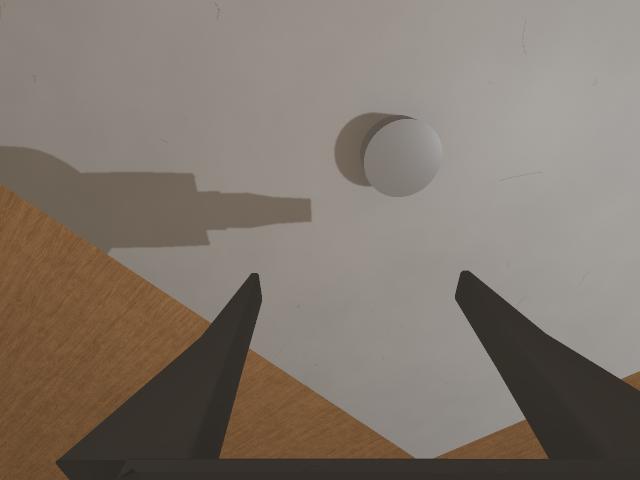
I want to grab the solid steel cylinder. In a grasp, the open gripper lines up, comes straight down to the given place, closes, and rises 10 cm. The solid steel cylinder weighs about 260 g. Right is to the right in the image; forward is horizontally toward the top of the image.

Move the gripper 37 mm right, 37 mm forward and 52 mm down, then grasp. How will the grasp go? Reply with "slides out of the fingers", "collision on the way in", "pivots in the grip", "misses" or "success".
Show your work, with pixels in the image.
Open fingertips: [339, 173] and [502, 170]
Their height above the table: 35 mm
Way in: clear.
Between the pads: nothing. They close 14 mm short of it.
Answer: misses
